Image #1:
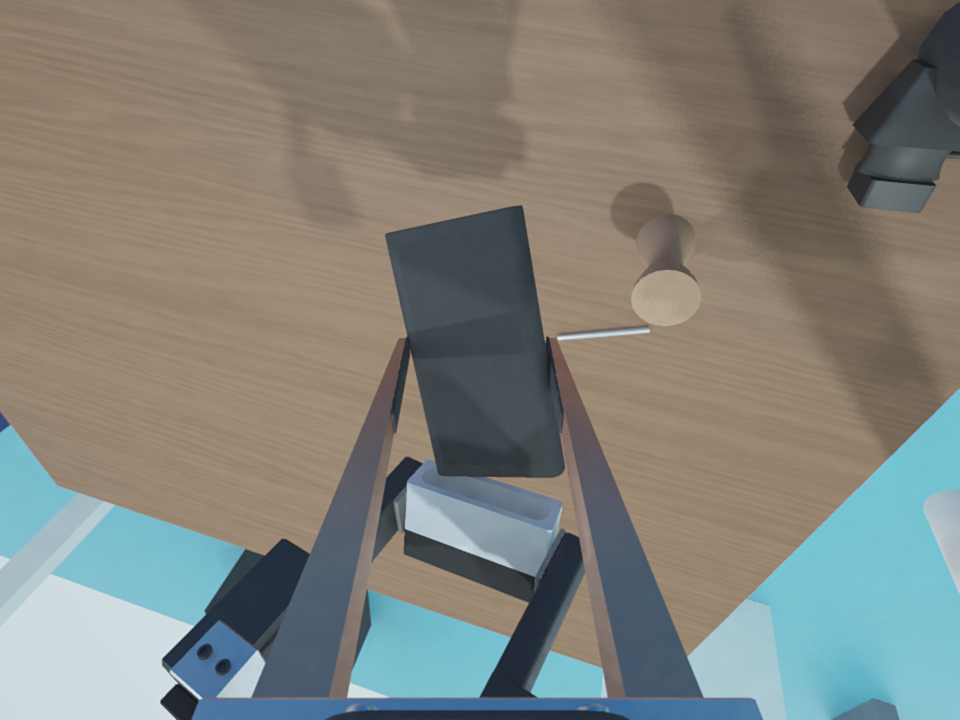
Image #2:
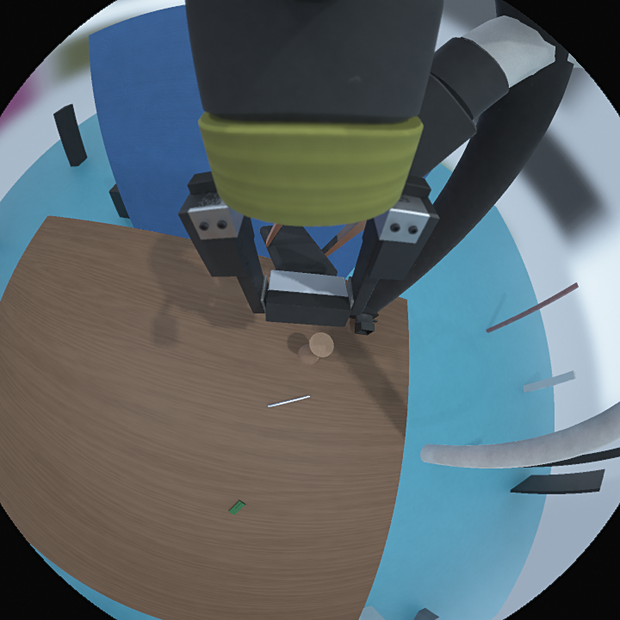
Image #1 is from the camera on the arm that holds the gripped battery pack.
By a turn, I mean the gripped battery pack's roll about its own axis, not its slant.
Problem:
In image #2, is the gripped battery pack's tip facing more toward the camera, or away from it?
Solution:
Toward
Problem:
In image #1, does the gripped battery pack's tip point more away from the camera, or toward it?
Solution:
Away
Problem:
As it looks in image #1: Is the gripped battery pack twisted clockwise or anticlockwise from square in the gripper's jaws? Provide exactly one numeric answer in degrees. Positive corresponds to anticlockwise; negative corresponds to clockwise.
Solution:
-23
